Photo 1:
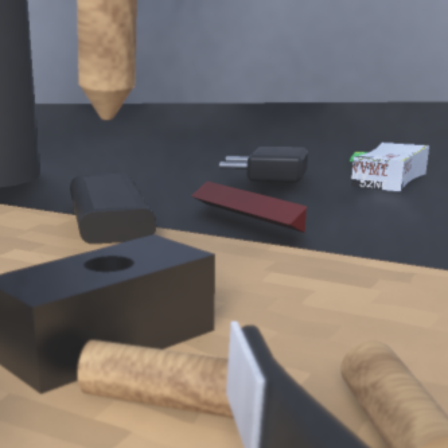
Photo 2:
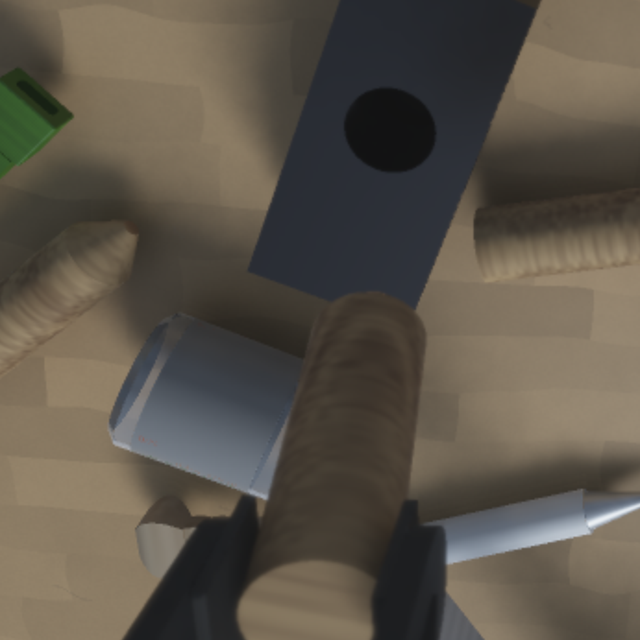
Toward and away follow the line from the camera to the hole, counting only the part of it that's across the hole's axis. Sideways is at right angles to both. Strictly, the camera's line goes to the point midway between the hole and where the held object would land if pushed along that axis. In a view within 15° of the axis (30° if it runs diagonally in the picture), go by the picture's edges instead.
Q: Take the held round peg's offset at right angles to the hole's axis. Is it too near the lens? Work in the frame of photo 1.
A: Yes
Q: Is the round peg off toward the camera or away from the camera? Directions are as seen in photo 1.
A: toward the camera
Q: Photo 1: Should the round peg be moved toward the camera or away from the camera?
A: away from the camera
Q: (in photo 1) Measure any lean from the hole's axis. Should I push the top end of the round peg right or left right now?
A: Left
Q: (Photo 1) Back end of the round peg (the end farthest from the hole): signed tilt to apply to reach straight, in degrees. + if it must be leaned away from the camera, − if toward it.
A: 8°
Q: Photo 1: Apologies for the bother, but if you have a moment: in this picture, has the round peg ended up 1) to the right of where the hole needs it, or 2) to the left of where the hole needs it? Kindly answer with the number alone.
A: 1
